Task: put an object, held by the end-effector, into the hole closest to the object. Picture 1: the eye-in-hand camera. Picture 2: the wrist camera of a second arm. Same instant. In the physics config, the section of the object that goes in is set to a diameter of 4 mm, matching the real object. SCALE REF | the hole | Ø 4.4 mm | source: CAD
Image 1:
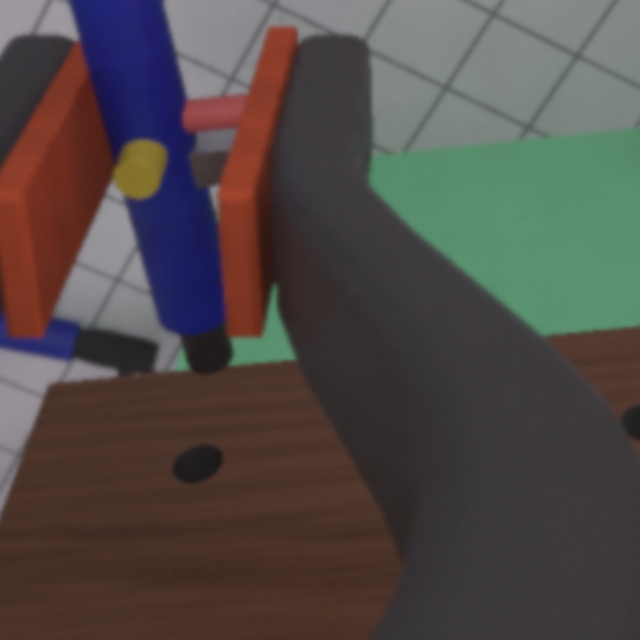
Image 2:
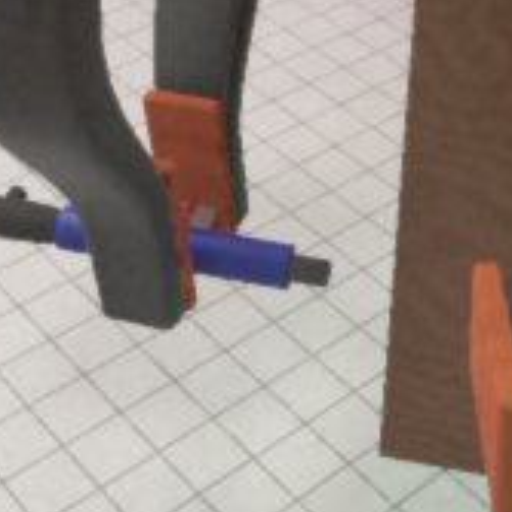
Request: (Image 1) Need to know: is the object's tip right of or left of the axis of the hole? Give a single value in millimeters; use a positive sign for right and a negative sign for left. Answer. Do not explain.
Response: 3.3

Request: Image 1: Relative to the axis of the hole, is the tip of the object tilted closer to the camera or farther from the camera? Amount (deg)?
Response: Farther, 1°

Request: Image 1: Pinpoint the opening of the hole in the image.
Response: (197, 463)

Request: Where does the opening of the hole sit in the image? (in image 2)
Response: (405, 305)

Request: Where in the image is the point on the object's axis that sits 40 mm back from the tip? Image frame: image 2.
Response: (56, 226)

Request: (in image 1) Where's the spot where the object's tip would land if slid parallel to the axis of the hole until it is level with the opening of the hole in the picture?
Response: (237, 459)

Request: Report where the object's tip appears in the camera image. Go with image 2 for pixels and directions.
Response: (329, 274)

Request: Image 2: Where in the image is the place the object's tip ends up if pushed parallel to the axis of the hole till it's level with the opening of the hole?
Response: (410, 287)

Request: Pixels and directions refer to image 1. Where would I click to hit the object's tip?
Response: (210, 358)

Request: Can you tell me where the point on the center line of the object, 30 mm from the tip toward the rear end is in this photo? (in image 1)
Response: (129, 50)

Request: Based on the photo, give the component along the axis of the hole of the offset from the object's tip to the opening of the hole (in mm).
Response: 11.5 mm

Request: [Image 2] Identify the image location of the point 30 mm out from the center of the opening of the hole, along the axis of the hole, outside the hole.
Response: (193, 269)

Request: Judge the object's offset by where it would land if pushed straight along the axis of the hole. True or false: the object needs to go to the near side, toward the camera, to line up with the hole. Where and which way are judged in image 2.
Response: True

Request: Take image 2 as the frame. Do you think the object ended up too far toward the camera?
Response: No
